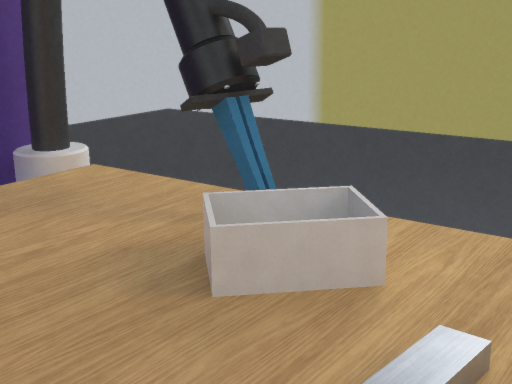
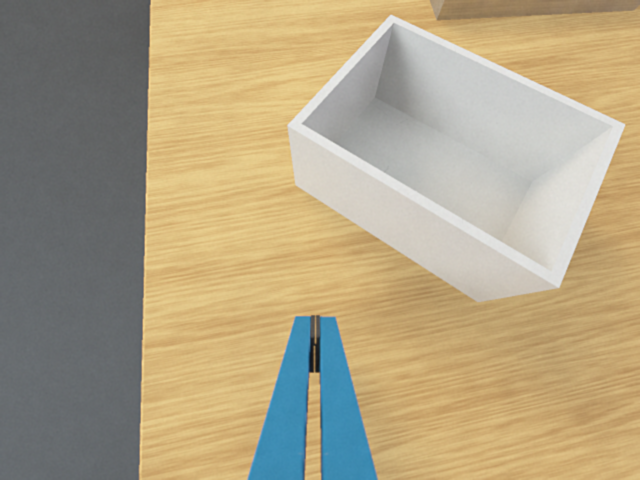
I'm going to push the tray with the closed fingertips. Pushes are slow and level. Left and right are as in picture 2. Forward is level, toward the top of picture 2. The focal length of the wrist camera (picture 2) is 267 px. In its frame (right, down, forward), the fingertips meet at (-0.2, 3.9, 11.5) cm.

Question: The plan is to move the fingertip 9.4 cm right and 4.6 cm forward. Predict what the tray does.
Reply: It slides, and turns counterclockwise by about 30° (seen from above).
